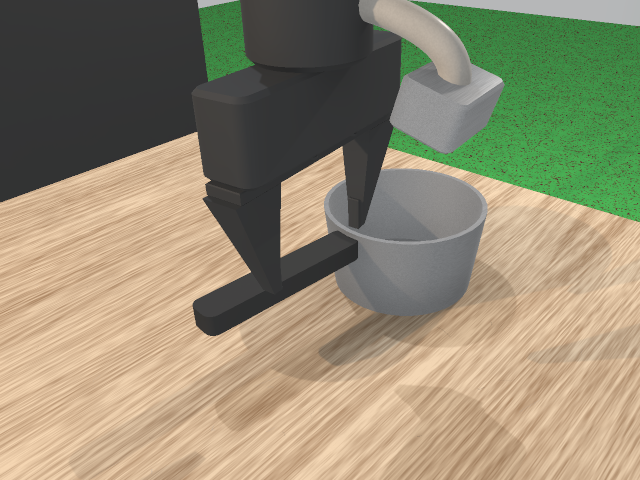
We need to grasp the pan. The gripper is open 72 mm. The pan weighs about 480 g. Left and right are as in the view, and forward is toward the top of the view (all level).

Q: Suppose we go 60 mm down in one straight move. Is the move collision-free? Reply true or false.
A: true
